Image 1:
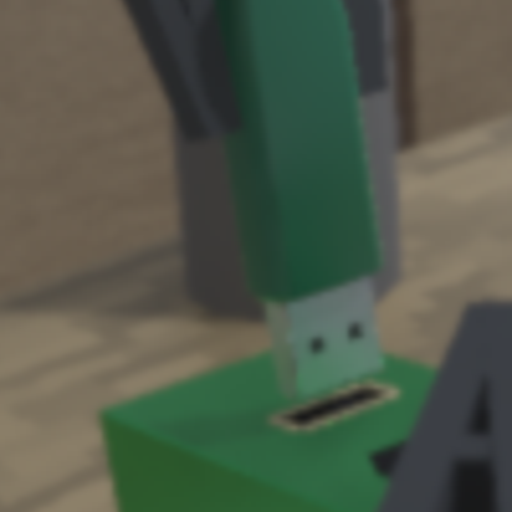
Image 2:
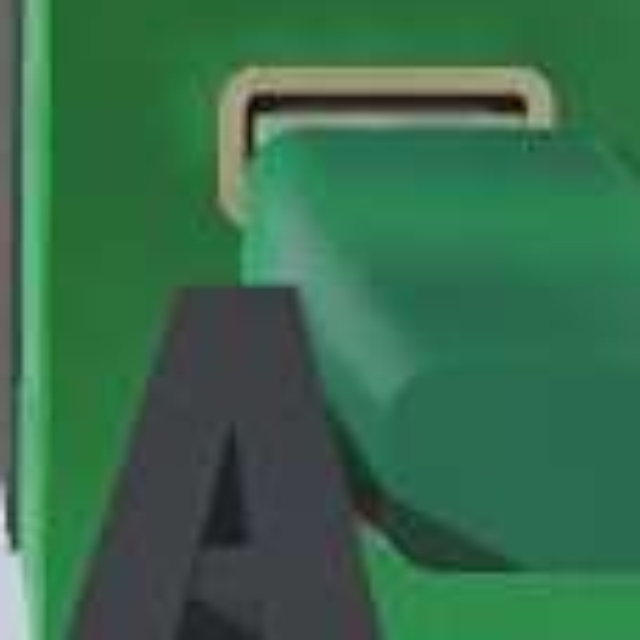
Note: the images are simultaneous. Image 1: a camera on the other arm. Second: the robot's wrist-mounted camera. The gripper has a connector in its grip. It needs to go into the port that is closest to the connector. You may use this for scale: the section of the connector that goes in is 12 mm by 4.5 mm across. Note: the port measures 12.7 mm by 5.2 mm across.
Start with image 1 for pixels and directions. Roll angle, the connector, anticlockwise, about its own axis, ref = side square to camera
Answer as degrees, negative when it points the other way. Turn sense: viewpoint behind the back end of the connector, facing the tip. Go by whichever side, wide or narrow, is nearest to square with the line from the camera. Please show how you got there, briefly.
Across its tip, its midline runs from x=289, y=397 to x=373, y=365
Square to the camera, that would run from x=280, y=389 to x=383, y=373
So it's rolled about 32° anticlockwise
Final answer: 32

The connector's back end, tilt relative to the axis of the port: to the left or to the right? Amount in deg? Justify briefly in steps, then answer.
Tip at x=332, y=381
30 mm back along its center line: x=292, y=129
If it were straight, that would be at x=293, y=129
The difference has a component of 0.9 px to the left
At about 8.97 px/mm, that's 0.9 / 8.97 = 0.1 mm
Its back end leans asin(0.1 / 30) = 0° that way
Final answer: 0°
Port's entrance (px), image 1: x=334, y=406
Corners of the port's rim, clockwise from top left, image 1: x=276, y=418, x=365, y=385, x=391, y=394, x=302, y=428
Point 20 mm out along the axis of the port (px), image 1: x=308, y=241
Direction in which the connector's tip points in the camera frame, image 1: [0.14, 0.95, 0.27]
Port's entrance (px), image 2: x=385, y=148
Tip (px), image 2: x=389, y=162
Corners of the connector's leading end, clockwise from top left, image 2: x=255, y=113, x=525, y=112, x=522, y=211, x=253, y=212
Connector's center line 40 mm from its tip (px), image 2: x=541, y=409
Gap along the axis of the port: 3.0 mm
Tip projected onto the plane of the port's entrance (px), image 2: x=380, y=148
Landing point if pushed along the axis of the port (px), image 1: x=335, y=405
